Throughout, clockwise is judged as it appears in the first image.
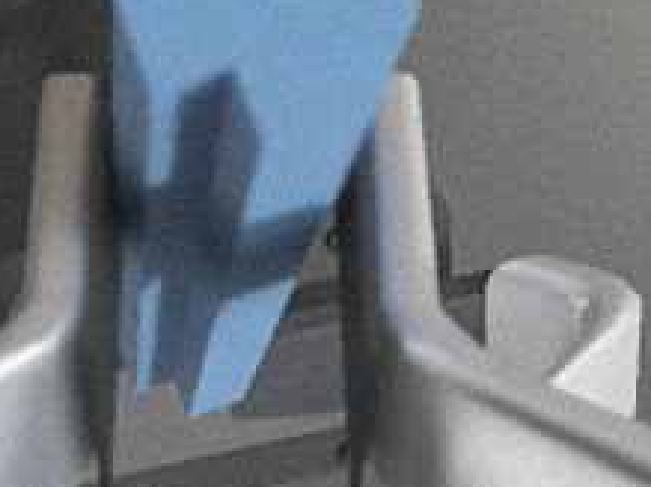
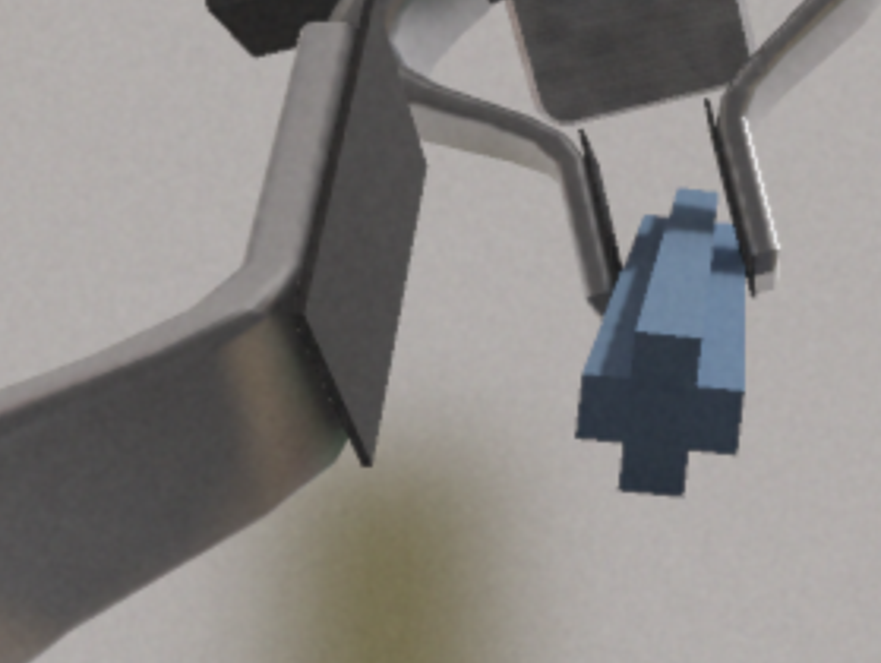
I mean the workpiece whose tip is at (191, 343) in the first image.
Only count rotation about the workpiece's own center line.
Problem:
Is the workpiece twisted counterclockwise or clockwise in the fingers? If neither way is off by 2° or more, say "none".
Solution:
Counterclockwise
